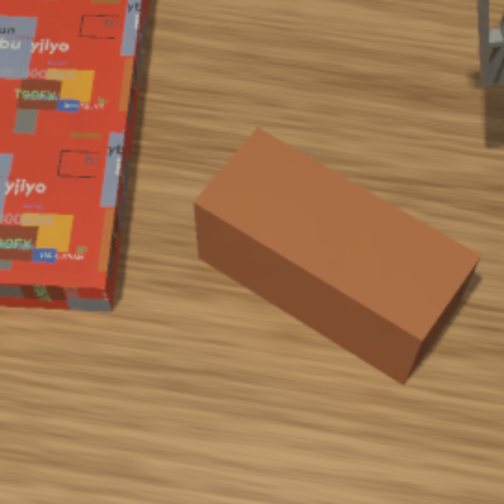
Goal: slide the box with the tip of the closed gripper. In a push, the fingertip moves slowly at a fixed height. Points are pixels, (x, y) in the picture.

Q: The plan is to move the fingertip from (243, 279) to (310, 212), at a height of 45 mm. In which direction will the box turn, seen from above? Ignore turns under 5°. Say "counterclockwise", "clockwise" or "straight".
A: clockwise
